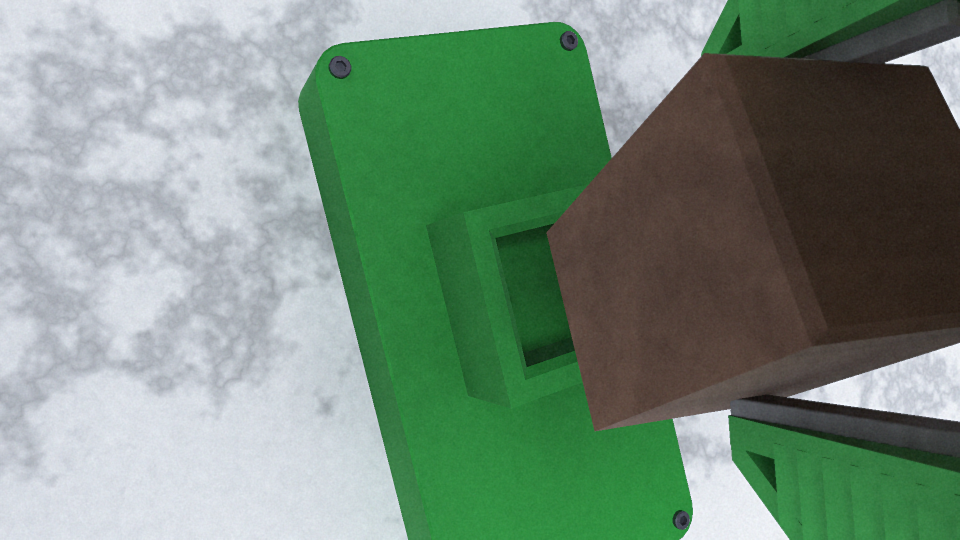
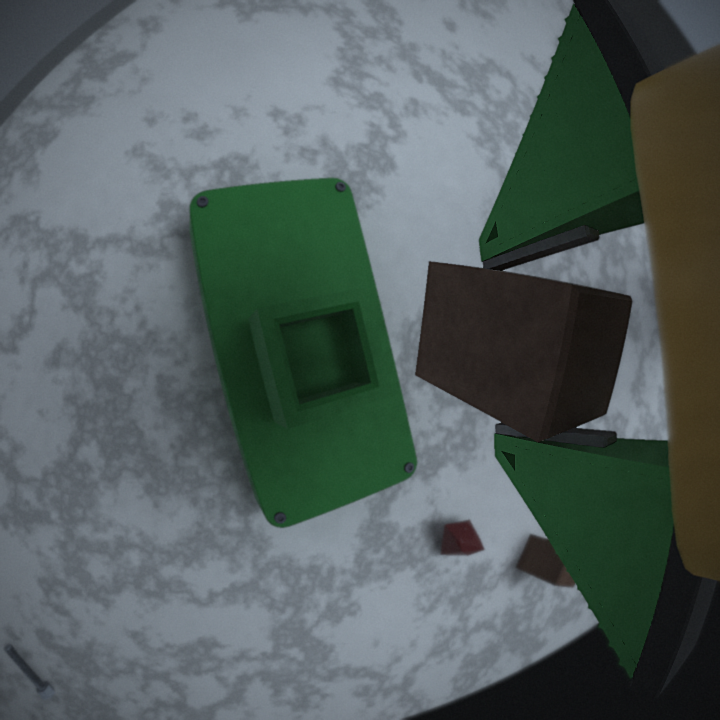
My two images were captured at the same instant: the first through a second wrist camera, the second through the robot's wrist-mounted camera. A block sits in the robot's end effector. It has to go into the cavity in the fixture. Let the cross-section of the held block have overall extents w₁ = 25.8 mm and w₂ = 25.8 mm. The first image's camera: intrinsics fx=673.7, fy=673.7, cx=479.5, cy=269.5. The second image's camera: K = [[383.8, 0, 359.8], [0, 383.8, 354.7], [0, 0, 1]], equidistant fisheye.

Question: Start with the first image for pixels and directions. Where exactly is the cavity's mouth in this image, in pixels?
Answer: [571, 286]
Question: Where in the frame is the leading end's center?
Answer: [653, 320]
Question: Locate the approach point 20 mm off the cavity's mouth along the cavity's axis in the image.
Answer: [630, 282]
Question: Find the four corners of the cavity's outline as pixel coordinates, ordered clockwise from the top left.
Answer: [499, 237], [608, 210], [637, 331], [531, 368]
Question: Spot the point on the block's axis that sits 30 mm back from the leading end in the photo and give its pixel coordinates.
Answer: [821, 217]
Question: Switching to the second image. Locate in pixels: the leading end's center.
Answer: [461, 318]
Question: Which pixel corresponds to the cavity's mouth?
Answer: [328, 354]
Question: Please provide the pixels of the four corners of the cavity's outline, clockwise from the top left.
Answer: [280, 323], [355, 307], [373, 383], [300, 405]
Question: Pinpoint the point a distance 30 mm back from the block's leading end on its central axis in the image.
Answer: [565, 352]
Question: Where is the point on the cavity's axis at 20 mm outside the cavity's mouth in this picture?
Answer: [352, 350]
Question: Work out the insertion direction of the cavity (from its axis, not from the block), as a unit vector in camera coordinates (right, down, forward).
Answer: [-0.41, 0.06, 0.91]
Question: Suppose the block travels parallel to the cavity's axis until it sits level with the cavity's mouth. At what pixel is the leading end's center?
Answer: [374, 337]
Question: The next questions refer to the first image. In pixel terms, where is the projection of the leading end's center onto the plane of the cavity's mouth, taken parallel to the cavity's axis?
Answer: [497, 317]
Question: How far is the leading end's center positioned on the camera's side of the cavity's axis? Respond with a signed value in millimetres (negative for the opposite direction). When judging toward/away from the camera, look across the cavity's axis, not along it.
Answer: 17.1
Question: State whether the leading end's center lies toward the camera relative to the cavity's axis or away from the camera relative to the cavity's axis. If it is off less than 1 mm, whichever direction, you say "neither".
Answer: toward
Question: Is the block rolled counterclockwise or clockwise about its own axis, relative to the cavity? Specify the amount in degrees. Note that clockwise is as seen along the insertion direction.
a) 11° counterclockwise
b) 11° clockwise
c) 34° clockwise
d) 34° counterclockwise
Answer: b
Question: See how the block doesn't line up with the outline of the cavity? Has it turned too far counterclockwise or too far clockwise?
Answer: clockwise
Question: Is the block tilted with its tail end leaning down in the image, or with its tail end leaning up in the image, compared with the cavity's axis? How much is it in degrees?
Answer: up, 19°
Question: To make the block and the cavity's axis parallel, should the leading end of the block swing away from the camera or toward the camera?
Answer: toward
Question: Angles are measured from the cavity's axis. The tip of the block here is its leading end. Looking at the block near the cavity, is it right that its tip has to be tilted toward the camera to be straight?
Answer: Yes
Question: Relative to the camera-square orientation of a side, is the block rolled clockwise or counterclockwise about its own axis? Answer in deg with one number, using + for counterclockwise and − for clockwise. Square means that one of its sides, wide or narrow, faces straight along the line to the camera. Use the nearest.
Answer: -21
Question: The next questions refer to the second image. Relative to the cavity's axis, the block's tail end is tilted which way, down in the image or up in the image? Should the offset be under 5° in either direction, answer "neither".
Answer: down
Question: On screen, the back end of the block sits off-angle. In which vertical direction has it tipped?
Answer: Down
